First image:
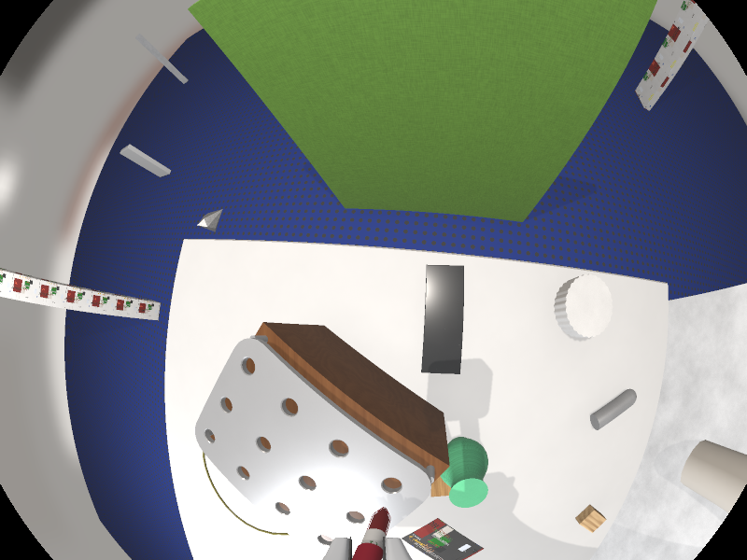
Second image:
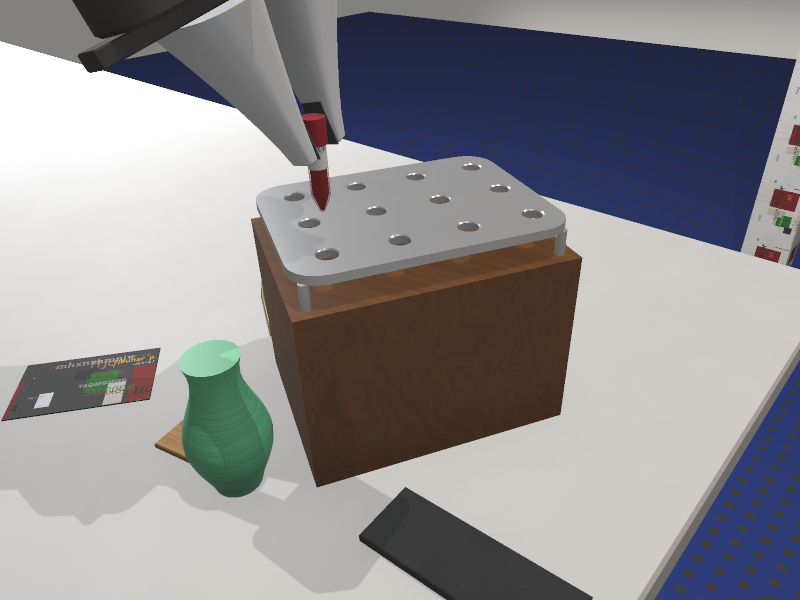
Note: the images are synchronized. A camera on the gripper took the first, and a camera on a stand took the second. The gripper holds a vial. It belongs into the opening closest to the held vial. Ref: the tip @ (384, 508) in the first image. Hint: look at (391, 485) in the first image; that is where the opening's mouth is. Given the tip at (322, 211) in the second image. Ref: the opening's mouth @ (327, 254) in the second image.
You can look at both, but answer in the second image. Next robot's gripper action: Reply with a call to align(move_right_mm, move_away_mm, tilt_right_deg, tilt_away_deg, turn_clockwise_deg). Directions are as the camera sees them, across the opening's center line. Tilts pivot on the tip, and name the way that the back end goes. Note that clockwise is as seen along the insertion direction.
align(0.0, 0.0, 0, 0, 0)
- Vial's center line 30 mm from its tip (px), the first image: (370, 550)
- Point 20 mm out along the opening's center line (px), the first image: (385, 506)
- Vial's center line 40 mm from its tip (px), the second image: (312, 119)
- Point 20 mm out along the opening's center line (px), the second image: (323, 213)
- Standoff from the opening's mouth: 21 mm
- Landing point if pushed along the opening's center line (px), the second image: (327, 253)
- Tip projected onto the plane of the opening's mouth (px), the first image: (391, 485)
